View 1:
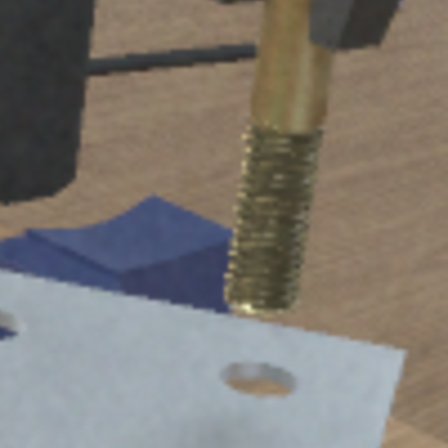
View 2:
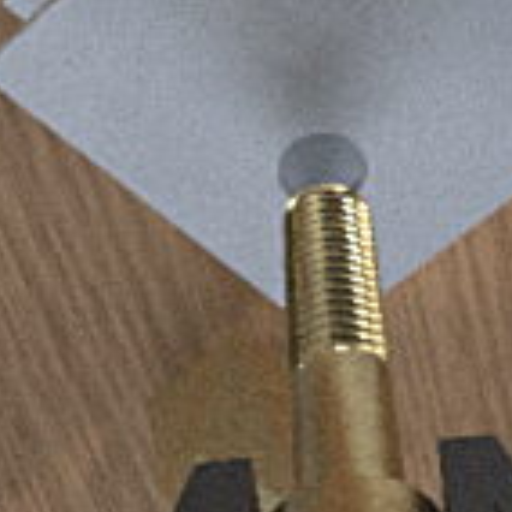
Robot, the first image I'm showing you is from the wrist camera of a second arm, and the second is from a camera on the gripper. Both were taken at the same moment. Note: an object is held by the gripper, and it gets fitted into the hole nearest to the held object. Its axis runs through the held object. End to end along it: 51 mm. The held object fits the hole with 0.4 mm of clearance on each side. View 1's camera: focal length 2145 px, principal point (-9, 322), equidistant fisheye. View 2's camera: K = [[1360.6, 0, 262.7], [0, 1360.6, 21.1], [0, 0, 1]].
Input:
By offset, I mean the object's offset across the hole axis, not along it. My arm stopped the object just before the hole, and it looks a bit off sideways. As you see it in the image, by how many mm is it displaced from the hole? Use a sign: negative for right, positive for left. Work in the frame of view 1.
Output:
+1.4 mm
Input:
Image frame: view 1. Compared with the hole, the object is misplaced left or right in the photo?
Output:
Left
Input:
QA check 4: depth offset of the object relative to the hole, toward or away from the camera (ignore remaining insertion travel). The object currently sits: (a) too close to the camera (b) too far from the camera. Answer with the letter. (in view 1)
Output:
a
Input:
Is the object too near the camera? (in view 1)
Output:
Yes
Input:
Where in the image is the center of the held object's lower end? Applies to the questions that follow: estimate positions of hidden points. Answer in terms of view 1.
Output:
(260, 301)
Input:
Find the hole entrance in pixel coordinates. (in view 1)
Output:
(259, 379)
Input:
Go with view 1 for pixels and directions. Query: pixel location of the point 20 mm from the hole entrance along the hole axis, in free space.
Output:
(280, 241)
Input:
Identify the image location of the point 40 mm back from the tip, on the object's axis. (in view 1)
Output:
(302, 8)
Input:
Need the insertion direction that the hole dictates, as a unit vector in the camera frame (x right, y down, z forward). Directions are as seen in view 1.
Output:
[-0.09, 0.91, 0.41]
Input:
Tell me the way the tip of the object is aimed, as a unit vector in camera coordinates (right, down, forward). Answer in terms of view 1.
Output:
[-0.08, 0.91, 0.41]
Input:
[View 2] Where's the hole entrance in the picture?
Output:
(322, 170)
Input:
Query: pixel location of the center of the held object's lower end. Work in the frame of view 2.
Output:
(326, 218)
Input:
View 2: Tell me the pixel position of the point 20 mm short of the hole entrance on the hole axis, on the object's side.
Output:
(332, 282)
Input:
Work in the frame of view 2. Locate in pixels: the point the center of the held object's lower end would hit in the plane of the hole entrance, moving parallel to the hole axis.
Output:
(321, 156)
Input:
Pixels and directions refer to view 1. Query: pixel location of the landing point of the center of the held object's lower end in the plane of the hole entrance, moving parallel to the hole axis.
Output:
(248, 381)
